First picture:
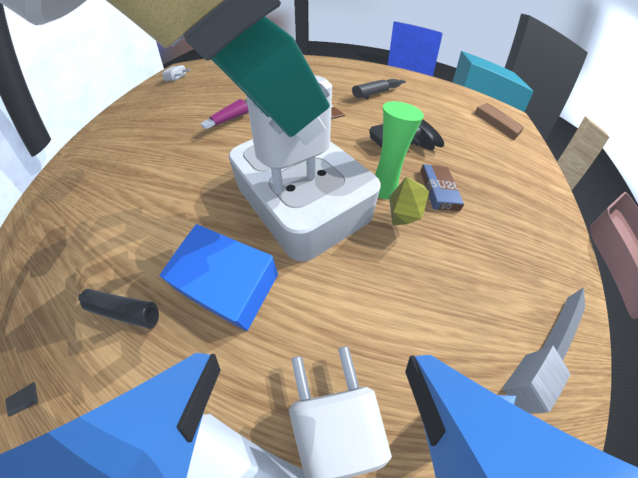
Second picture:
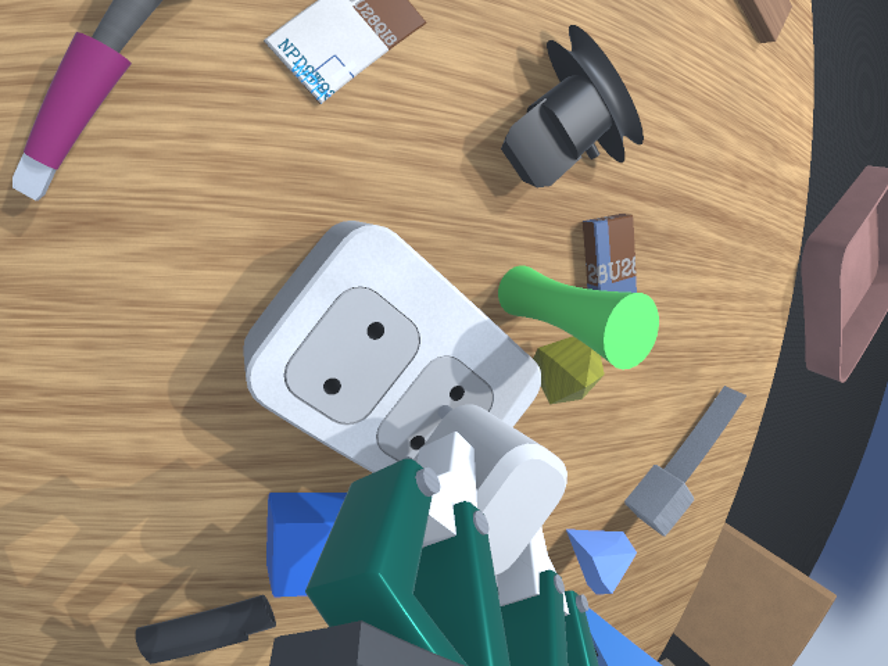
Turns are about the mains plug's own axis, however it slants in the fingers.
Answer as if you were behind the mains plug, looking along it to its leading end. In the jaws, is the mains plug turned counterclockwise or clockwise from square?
counterclockwise

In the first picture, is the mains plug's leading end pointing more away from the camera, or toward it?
away

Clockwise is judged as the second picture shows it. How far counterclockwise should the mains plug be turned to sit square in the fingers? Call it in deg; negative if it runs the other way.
-9

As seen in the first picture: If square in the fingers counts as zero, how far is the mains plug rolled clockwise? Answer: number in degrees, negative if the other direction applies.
-9
